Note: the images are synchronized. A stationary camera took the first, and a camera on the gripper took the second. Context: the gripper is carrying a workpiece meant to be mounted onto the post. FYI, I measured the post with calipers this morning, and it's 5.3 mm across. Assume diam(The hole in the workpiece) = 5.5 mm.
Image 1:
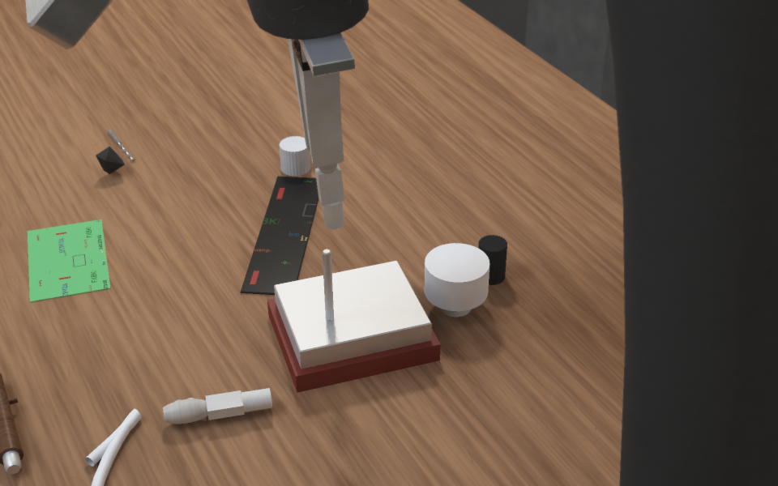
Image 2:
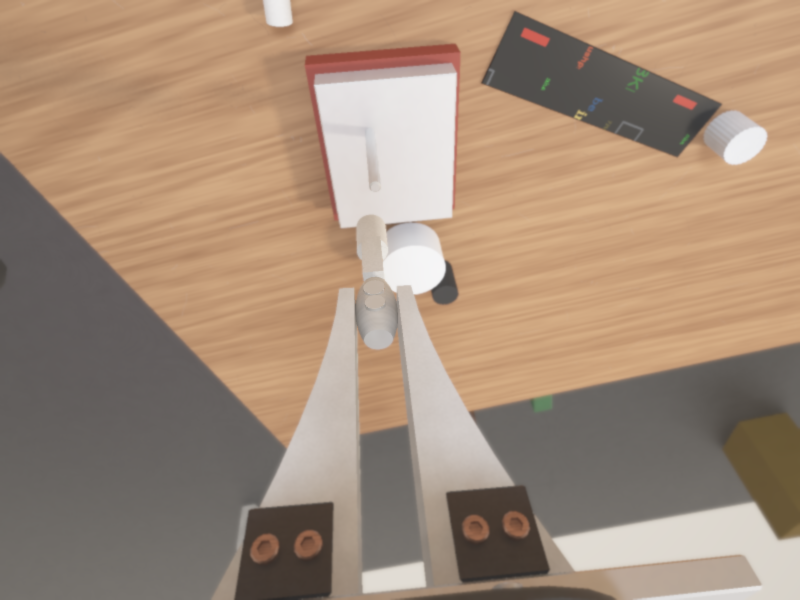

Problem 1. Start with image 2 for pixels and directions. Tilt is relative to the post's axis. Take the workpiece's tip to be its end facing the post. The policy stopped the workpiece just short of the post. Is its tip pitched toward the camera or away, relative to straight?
Its tip is pitched away from the camera.

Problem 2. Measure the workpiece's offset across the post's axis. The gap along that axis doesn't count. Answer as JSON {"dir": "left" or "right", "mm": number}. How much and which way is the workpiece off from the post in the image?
{"dir": "left", "mm": 3}

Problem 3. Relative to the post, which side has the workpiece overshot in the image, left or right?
Left

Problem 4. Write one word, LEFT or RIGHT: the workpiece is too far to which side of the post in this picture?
LEFT

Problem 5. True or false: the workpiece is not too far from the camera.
False

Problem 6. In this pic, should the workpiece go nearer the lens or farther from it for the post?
Nearer
